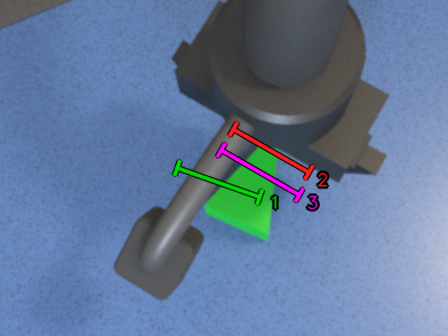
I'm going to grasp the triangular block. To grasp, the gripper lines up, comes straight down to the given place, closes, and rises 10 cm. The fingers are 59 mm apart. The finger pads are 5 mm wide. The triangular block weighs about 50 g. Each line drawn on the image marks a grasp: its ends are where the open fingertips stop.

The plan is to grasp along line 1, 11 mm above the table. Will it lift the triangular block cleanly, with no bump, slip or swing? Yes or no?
No
